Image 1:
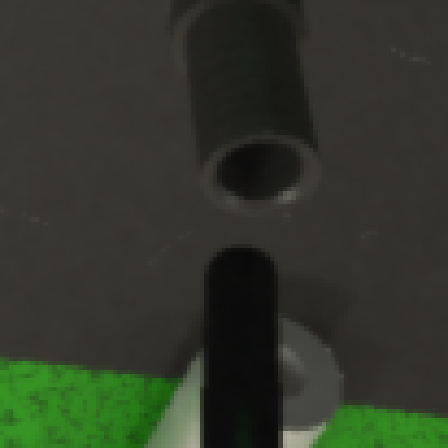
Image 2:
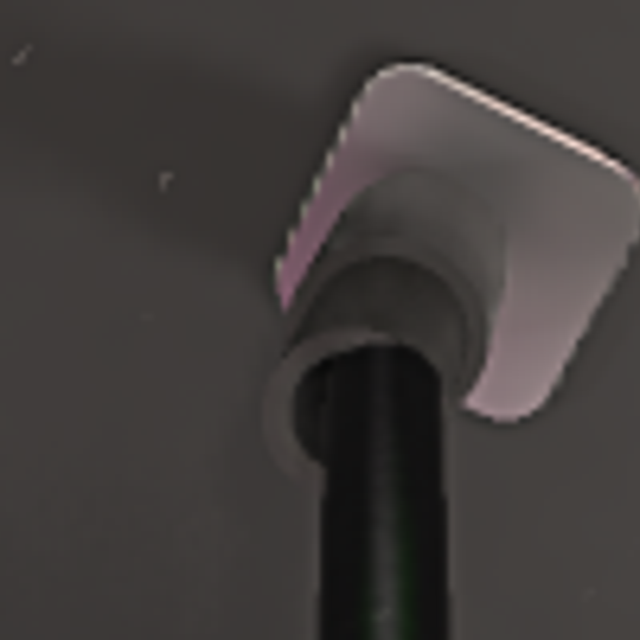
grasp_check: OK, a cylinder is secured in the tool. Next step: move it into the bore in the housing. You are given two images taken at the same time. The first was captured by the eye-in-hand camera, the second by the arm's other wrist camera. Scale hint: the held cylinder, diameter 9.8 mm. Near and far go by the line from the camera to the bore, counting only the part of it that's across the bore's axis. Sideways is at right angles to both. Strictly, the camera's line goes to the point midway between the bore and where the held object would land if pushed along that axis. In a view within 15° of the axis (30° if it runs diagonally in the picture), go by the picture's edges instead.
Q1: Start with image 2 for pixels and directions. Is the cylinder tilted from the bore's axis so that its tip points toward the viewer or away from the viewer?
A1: toward

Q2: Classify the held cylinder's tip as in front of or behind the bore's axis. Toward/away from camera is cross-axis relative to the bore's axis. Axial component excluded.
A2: in front

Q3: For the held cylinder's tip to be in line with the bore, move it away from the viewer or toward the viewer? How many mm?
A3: 7.6 mm away

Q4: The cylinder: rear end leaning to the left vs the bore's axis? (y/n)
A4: no

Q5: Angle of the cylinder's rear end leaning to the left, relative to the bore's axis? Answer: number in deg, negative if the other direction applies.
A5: -11

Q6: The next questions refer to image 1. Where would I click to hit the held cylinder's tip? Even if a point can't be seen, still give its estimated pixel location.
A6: (241, 272)

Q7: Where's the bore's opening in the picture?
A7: (261, 176)

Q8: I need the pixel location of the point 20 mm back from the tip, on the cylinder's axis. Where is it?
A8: (241, 359)

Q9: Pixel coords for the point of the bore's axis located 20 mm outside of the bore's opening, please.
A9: (279, 287)

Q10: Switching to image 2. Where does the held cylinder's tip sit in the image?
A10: (383, 385)

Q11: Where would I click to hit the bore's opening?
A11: (353, 418)

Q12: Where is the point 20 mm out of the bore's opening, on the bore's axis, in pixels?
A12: (324, 489)

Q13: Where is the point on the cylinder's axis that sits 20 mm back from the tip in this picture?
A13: (383, 527)

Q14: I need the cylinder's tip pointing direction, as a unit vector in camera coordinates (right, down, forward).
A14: [0.00, -0.72, 0.70]

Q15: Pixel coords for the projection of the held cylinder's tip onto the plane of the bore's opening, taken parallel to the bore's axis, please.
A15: (397, 348)

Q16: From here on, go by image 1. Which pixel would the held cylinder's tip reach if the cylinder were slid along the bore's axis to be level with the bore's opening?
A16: (232, 210)

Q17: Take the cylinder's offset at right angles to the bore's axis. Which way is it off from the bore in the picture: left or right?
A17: Left

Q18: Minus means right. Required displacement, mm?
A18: -4.6 mm
